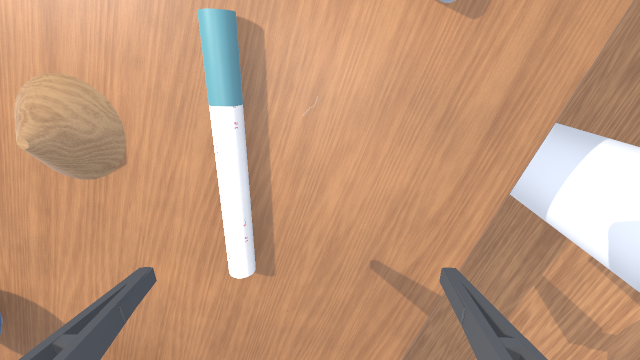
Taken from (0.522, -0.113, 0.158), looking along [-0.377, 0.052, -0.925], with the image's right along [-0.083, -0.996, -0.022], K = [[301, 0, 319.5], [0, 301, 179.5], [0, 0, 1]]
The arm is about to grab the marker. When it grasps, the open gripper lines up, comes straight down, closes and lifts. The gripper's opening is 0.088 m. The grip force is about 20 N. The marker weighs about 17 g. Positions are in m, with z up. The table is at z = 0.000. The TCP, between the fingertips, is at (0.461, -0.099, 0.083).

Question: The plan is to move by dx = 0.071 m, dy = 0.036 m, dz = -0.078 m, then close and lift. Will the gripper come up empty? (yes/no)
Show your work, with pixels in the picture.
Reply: Open fingertips: (124, 44) and (311, 41)
Their height above the table: 0.005 m
Way in: clear.
The fingers overlap it by 0.011 m from their tips.
Width at the pads: 0.015 m
Once gripped, the pads press on it head-on.
Weight: about 17 g
Center of mass: (231, 161), 0.057 m horizontally from the middle of where it's gripped
The pads can hold that.
Answer: no
